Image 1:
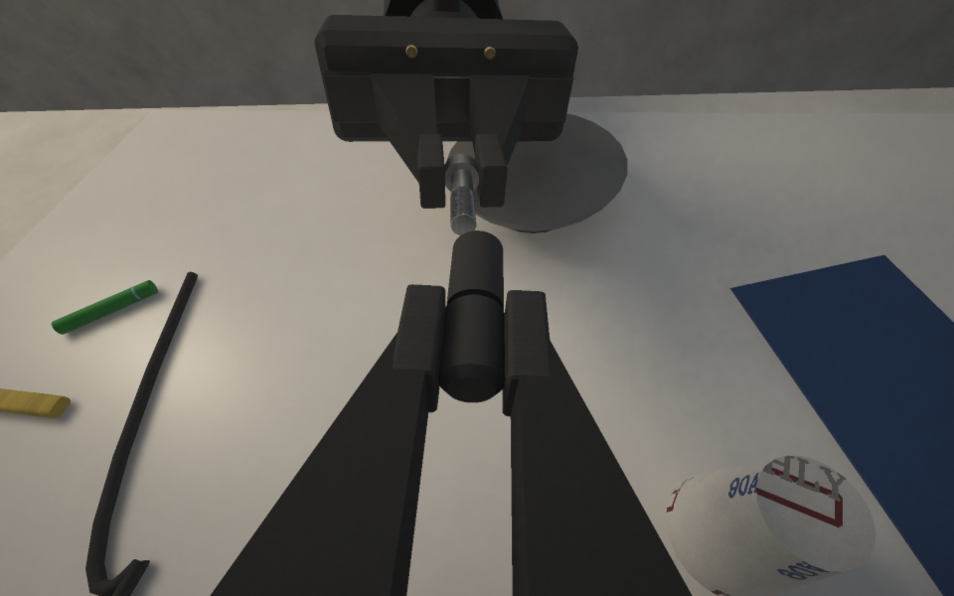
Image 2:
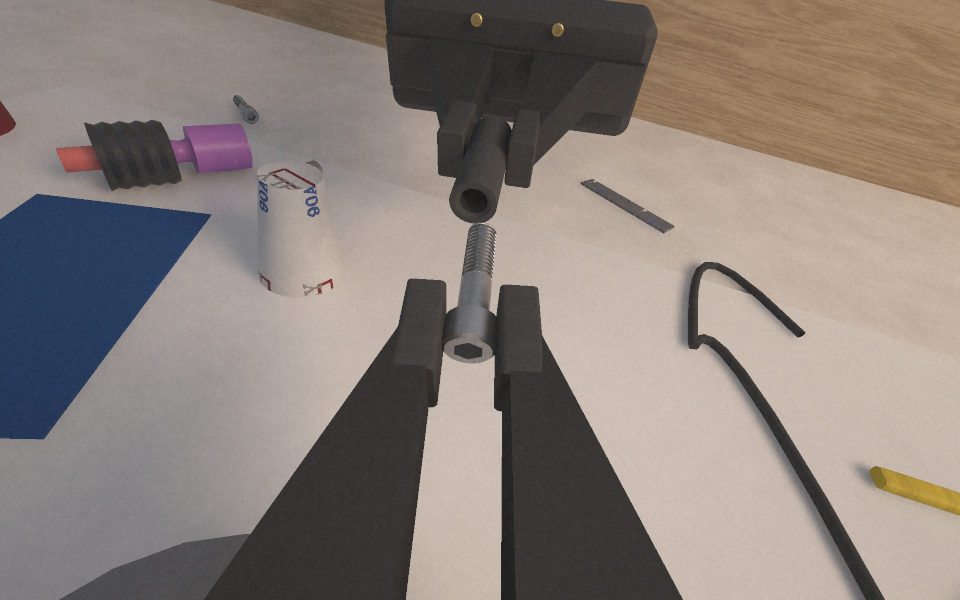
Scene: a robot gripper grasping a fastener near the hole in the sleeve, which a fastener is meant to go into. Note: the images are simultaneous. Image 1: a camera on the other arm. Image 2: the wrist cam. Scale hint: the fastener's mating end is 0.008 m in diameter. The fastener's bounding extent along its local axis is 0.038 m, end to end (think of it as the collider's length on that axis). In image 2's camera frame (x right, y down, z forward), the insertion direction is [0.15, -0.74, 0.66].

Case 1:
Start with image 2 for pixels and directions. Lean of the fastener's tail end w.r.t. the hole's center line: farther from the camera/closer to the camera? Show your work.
If it were straight, the fastener would be seen about 39° from end-on
It's seen about 43° from end-on
Its tail end leans 43 - 39 = 4° farther from the camera, so its tip points closer to the camera
=> Farther
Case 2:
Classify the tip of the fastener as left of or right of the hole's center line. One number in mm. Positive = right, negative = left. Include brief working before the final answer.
Tip at (482, 232), hole at (472, 203)
Gap along the axis ≈ 11.7 mm
Pushed straight in, it lands at (488, 207)
Its miss has a component of 16.1 px right
Scale that way ≈ 3.44 px/mm
Offset = 16.1 / 3.44 = 4.7 mm
=> +4.7
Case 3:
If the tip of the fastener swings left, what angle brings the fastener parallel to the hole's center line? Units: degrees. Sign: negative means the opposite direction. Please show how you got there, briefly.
Tip at (482, 232)
30 mm back along its center line: (471, 322)
If it were straight, that would be at (461, 315)
The difference has a component of 11.6 px right
At about 4.38 px/mm, that's 11.6 / 4.38 = 2.6 mm
Its tail end leans asin(2.6 / 30) = 5° that way, so its tip points left
=> -5
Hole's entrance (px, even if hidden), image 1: (477, 250)
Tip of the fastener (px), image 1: (463, 225)
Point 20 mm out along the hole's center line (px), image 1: (479, 209)
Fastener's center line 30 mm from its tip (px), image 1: (461, 179)
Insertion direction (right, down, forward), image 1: [-0.03, 0.74, -0.67]
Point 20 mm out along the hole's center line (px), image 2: (459, 248)
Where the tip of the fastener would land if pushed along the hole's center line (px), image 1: (461, 251)
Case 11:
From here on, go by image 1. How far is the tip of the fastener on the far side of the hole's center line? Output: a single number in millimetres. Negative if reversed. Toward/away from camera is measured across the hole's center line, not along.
+0.6
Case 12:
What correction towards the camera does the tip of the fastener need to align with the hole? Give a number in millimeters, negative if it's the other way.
+0.6
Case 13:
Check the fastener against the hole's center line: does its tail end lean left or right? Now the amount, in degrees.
Left, 4 deg
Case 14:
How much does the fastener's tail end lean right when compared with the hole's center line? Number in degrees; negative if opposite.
-4
